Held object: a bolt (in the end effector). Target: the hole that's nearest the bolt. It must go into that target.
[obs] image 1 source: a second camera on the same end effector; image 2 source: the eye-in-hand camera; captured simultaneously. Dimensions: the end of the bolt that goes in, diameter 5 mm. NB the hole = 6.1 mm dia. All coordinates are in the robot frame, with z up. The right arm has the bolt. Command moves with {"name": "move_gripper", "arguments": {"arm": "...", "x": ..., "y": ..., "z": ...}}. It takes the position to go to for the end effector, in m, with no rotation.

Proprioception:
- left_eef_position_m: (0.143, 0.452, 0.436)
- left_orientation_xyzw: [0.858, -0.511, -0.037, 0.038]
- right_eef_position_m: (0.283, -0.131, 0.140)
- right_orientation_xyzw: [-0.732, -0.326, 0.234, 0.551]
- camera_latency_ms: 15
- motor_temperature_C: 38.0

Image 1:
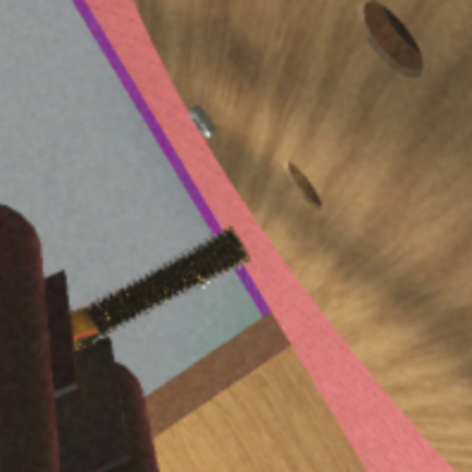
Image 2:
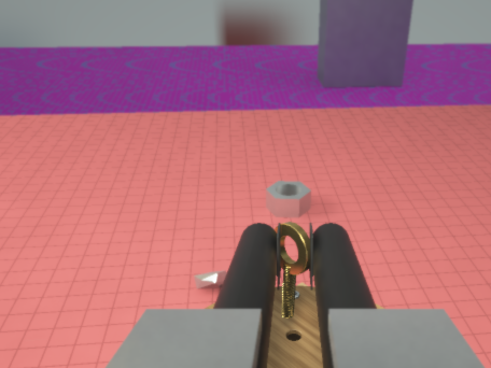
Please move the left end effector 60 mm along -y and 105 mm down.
{"name": "move_gripper", "arguments": {"arm": "left", "x": 0.143, "y": 0.392, "z": 0.331}}
